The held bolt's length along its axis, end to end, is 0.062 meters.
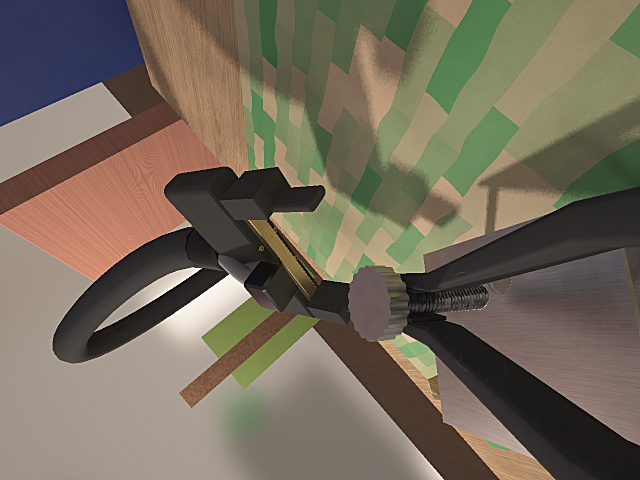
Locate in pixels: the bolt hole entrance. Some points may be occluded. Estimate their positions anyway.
(498, 278)

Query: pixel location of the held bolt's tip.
(479, 296)

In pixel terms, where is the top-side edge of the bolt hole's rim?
(497, 264)

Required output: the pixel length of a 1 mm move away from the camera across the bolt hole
1.7

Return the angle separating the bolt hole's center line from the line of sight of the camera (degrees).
45°

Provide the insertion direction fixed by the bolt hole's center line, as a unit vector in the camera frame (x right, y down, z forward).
[0.95, 0.00, 0.31]

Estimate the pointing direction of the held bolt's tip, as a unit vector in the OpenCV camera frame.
[0.89, 0.02, 0.45]

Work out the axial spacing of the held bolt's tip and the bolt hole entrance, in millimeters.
11.5 mm

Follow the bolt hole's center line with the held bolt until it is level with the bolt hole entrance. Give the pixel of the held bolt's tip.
(498, 295)

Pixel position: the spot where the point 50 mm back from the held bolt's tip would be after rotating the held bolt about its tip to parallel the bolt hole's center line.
(381, 301)

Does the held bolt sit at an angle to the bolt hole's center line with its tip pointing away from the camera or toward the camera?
away

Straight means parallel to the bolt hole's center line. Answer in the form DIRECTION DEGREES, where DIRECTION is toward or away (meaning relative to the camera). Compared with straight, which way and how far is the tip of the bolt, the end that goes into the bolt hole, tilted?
away 9

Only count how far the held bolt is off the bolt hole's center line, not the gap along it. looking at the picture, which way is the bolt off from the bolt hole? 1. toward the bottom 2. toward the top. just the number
1

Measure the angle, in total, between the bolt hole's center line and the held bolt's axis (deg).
9°
